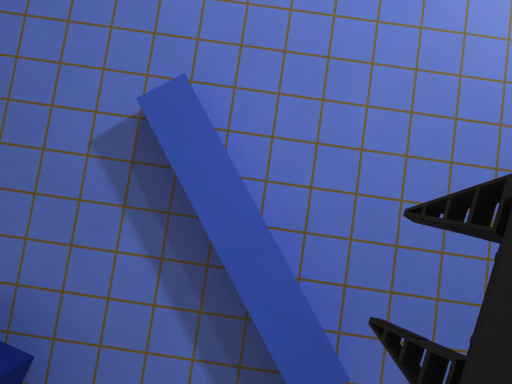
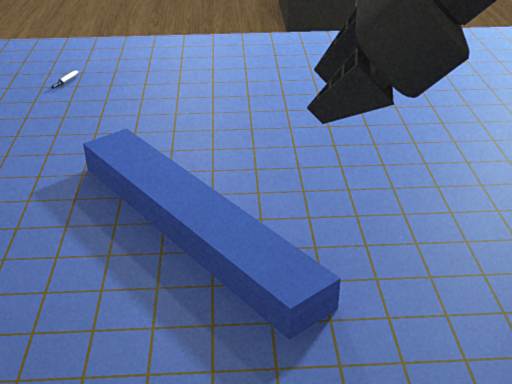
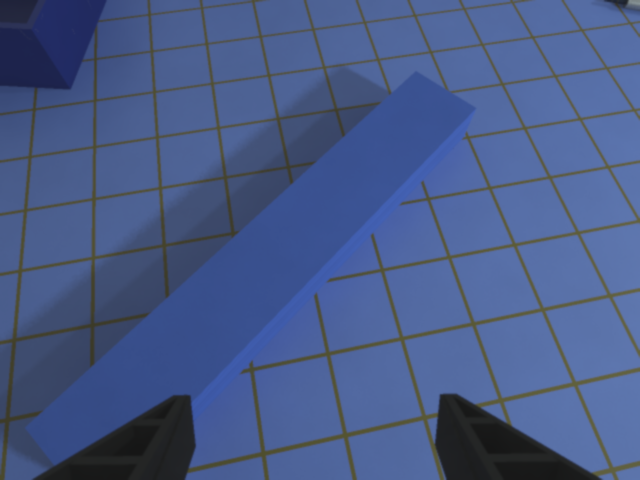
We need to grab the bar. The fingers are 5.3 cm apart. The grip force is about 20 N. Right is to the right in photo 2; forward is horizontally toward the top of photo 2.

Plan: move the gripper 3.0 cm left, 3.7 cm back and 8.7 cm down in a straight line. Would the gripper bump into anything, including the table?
Yes.
